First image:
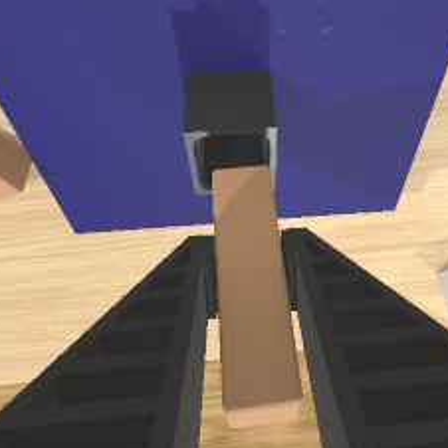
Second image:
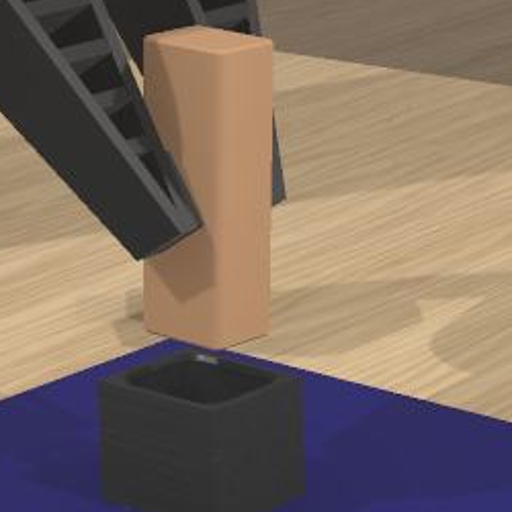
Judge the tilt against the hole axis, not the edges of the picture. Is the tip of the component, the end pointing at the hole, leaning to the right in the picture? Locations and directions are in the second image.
No
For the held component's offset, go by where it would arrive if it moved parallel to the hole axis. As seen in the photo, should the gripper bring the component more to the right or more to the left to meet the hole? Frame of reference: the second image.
It should bring it more to the left.
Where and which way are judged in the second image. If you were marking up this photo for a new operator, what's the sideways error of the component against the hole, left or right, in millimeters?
Right, 1 mm
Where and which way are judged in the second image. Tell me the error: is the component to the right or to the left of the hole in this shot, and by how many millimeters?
To the right, 1 millimeter
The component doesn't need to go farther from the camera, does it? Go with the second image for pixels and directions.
No, it doesn't.
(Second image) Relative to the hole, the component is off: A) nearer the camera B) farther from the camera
B
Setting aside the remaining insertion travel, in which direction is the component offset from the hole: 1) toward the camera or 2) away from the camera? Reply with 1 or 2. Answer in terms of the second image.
2
